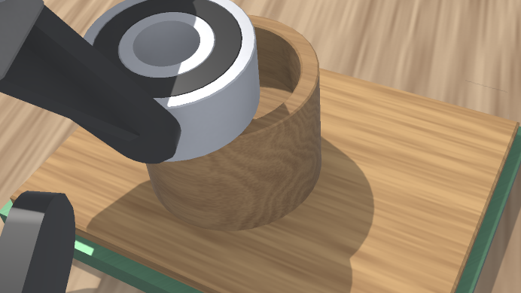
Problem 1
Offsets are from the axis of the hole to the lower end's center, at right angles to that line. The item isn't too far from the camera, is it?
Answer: No, it isn't.
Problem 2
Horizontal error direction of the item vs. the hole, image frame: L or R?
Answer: L
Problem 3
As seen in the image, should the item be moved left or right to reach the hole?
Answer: Right
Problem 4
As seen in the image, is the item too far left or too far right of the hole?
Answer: Too far left
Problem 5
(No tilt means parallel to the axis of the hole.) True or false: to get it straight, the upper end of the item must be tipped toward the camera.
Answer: False
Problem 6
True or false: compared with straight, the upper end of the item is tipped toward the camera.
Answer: True
